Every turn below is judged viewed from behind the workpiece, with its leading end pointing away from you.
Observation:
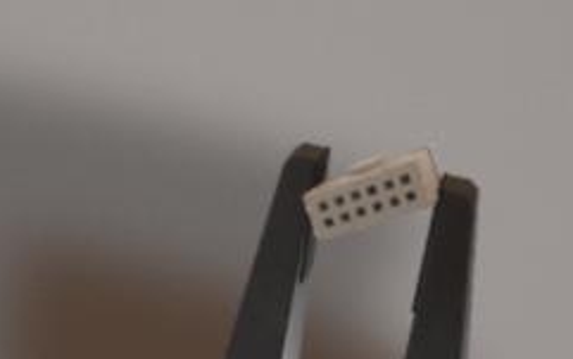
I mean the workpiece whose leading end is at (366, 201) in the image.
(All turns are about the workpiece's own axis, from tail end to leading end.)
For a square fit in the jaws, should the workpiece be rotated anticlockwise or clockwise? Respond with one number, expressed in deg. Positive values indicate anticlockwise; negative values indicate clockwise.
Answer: 31.2
